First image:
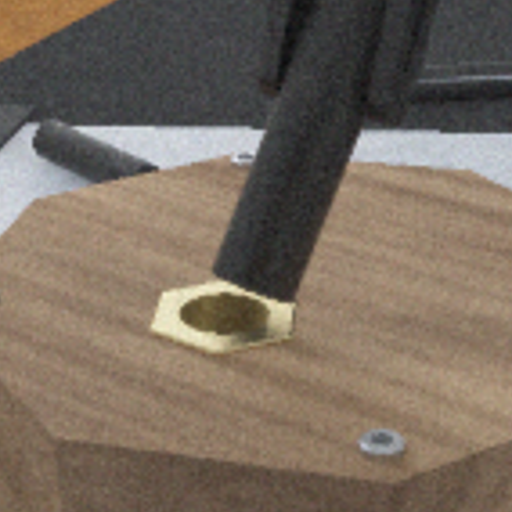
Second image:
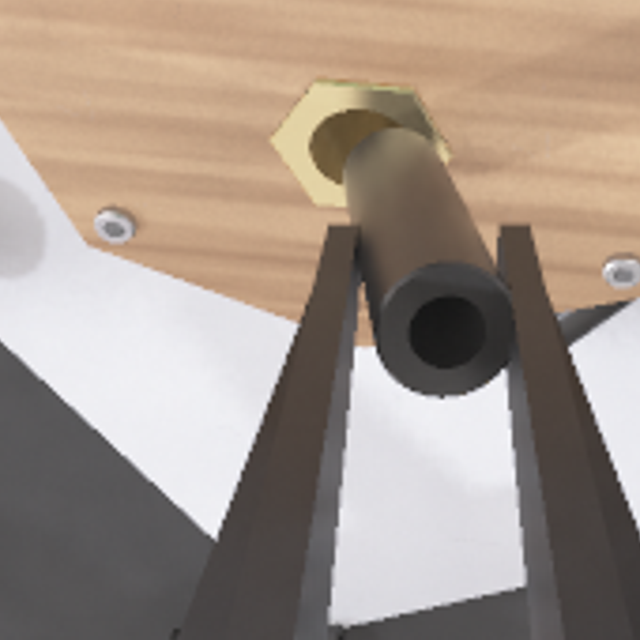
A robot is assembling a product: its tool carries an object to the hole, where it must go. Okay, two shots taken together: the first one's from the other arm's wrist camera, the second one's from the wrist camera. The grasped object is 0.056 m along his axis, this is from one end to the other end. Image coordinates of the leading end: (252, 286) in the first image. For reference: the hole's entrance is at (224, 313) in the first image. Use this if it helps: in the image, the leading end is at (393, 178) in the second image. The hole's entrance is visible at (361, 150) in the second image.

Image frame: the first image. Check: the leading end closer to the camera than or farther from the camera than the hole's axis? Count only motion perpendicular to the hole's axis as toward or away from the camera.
closer

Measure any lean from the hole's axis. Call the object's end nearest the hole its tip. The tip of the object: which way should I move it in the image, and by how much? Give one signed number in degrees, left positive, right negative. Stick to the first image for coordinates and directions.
-21.2°

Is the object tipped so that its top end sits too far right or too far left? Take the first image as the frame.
right

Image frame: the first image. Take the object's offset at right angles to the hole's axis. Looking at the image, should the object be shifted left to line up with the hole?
Yes

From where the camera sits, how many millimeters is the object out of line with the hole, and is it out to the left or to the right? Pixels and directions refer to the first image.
4.5 mm, to the right

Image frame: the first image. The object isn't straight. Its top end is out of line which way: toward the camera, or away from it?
away
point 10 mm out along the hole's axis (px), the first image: (223, 257)
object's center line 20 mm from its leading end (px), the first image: (297, 169)
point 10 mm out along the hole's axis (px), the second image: (354, 197)
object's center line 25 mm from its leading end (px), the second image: (413, 232)
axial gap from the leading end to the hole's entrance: 6.0 mm
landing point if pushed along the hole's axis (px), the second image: (397, 150)
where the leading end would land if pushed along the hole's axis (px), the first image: (251, 319)

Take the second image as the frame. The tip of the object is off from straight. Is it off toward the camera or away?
away

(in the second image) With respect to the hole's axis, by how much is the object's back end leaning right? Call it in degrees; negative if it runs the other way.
+6.3
